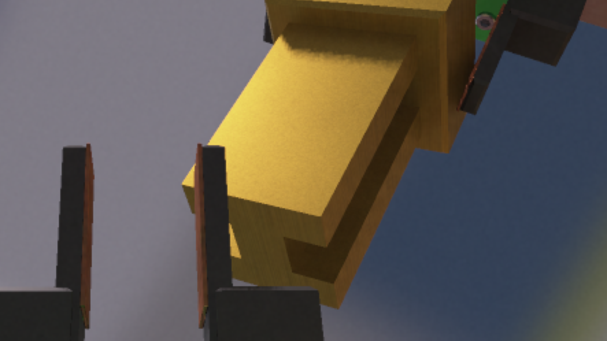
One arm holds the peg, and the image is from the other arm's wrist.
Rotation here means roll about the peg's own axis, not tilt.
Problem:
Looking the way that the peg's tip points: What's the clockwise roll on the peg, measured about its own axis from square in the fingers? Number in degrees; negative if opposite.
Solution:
16
